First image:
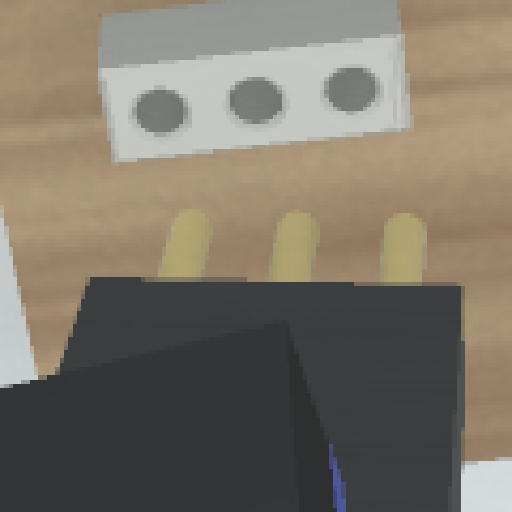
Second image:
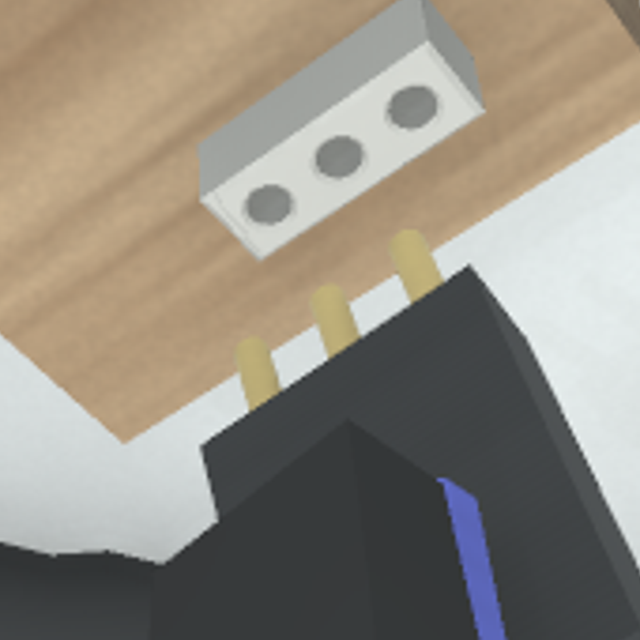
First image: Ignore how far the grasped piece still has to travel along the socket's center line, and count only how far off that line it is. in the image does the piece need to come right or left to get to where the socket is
left
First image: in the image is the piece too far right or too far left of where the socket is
too far right
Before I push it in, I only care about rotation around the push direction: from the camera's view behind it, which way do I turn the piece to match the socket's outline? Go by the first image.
Counterclockwise
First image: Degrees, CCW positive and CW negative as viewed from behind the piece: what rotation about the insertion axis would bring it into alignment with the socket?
3°
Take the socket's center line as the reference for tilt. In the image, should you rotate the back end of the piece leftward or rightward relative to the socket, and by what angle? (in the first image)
Rightward, 8°
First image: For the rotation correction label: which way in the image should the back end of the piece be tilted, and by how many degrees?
Right, 8°
